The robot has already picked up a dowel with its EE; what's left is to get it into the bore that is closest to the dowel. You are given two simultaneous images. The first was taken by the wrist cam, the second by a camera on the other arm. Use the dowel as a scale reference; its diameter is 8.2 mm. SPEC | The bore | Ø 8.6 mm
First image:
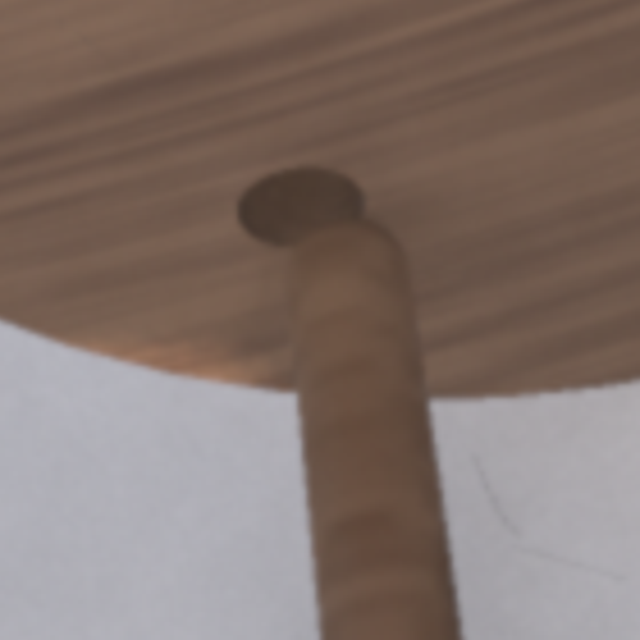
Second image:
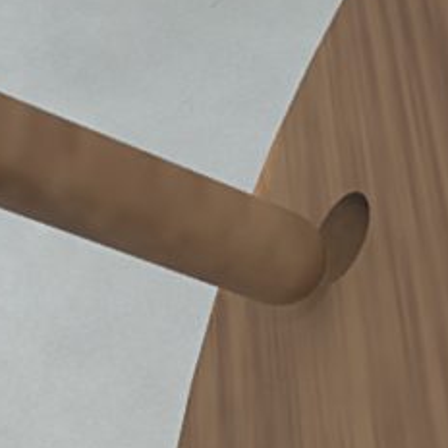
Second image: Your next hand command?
Move the dowel 3 mm toward the top of the picture. Then guide it straight in.
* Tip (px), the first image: (341, 230)
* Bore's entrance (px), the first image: (301, 208)
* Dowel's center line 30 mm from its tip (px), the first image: (389, 621)
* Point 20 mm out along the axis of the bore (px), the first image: (322, 456)
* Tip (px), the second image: (317, 273)
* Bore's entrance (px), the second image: (339, 238)
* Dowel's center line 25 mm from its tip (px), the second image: (49, 169)
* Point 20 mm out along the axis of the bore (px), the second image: (134, 146)
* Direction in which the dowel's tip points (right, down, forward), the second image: [0.84, 0.26, 0.48]
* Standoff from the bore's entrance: 0 mm
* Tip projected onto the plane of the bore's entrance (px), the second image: (321, 274)
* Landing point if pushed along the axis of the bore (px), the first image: (340, 226)
